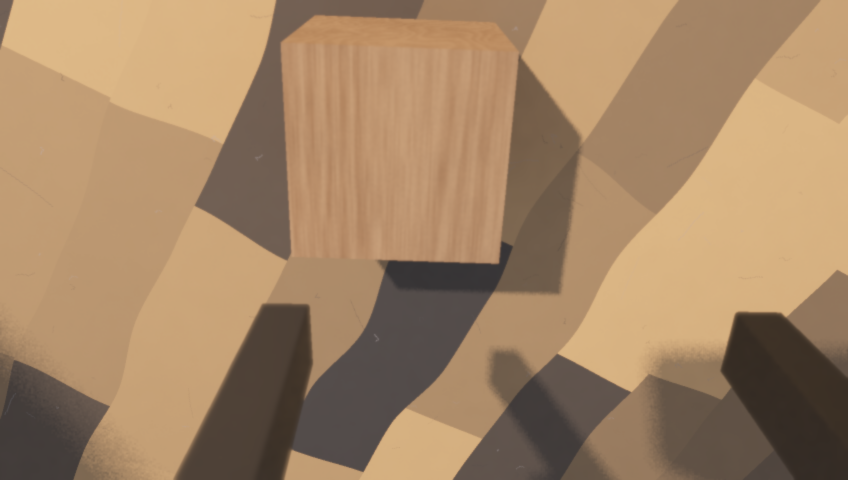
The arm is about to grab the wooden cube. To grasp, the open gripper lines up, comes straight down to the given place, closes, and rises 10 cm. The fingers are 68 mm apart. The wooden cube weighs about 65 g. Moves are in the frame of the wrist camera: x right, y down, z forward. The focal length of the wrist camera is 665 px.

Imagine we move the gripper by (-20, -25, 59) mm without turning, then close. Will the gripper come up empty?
No
